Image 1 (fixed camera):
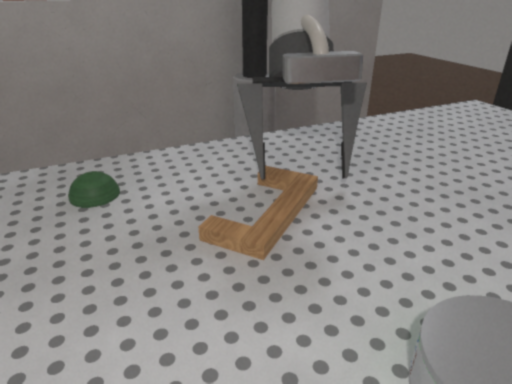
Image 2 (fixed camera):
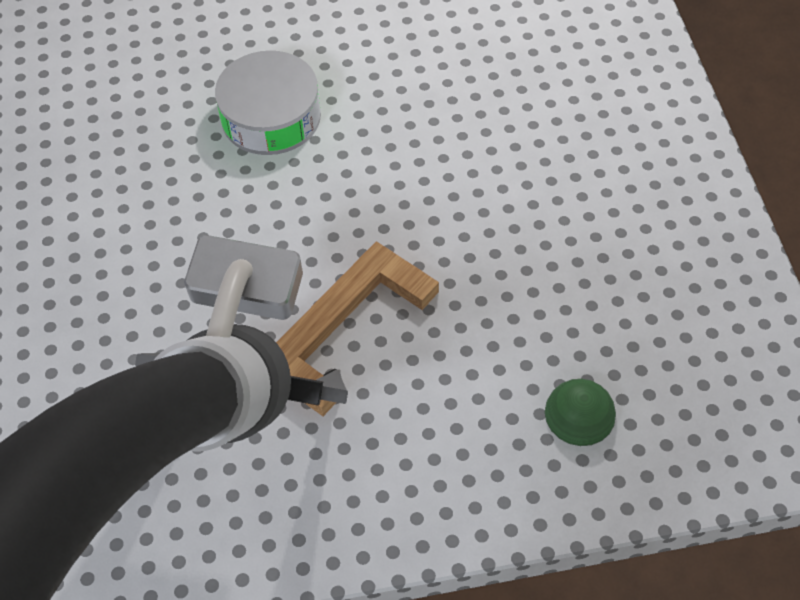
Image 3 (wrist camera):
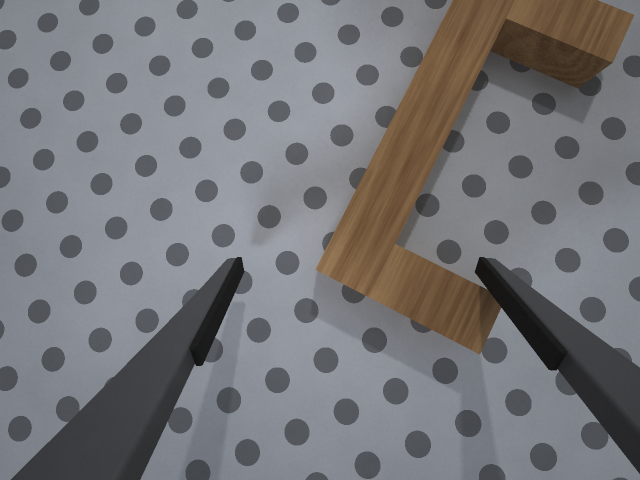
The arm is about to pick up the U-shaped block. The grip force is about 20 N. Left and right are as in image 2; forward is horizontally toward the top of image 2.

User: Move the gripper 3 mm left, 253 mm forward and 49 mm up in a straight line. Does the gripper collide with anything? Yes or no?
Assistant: No
